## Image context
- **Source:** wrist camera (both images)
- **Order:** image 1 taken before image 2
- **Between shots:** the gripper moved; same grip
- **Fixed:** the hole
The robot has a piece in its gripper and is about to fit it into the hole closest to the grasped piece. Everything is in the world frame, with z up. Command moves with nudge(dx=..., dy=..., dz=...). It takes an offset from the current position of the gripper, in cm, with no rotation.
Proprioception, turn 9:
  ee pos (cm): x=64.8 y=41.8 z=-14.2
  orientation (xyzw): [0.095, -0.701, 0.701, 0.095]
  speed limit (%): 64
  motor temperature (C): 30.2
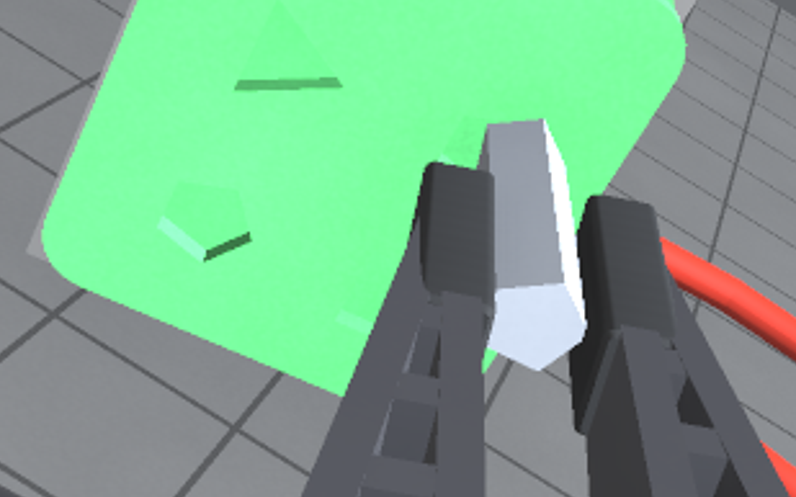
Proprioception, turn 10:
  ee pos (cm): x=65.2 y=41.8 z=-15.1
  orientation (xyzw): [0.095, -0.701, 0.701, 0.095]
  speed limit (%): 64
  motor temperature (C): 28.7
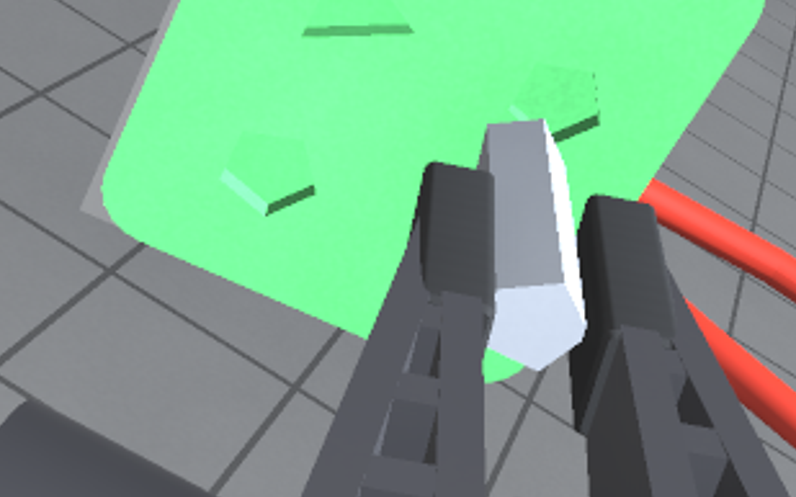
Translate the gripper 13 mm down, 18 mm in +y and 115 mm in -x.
nudge(dx=-11.5, dy=1.8, dz=-1.3)
